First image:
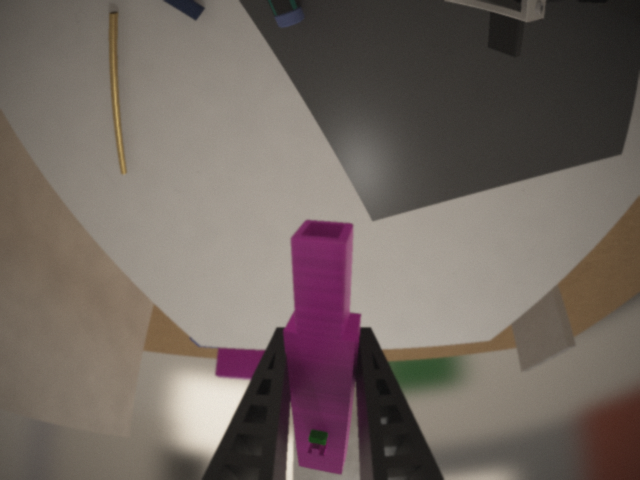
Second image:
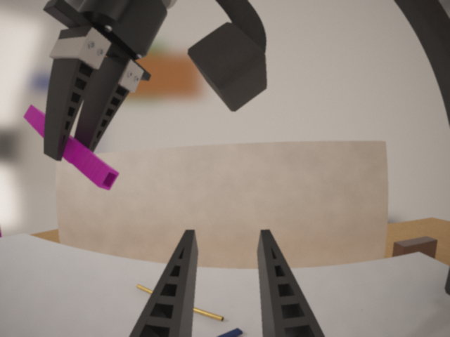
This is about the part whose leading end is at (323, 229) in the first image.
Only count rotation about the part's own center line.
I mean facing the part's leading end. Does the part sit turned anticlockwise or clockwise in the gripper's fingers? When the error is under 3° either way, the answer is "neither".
Clockwise
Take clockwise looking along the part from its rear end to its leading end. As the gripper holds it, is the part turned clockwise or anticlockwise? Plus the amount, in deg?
Anticlockwise, 13°
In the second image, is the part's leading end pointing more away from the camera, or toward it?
Toward
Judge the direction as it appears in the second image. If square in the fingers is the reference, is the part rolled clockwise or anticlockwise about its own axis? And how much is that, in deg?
Clockwise, 13°
